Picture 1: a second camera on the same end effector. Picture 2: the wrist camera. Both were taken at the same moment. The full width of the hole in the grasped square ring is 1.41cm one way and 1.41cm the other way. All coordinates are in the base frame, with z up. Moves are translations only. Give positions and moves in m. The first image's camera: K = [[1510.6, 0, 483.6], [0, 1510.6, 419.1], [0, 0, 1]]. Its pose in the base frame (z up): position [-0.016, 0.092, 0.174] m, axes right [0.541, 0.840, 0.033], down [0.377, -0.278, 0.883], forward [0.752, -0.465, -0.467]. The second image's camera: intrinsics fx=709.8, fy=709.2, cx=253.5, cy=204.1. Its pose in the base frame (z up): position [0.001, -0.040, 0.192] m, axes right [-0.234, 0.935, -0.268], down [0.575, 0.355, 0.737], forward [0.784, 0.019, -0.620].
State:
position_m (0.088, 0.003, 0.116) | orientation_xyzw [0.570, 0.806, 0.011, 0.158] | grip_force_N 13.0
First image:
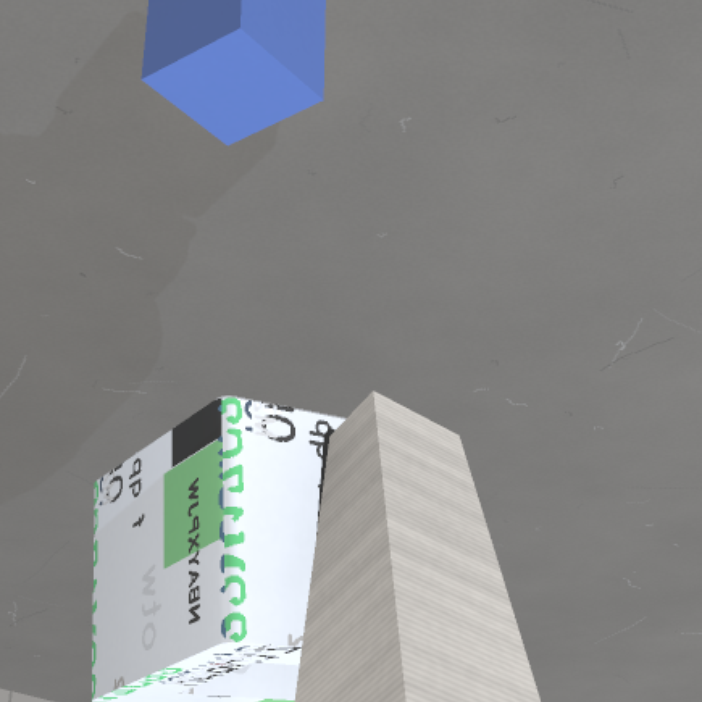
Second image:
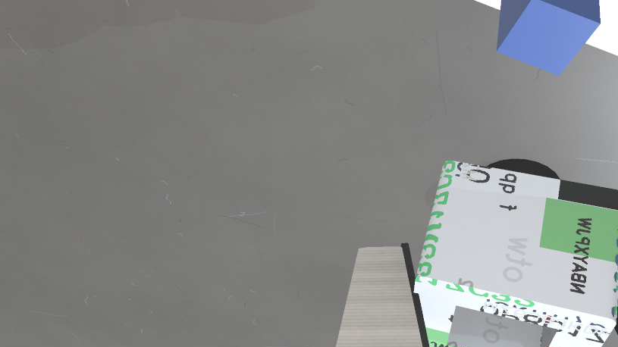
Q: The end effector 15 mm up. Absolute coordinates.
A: (0.088, 0.003, 0.131)
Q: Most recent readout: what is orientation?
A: [0.570, 0.806, 0.011, 0.158]
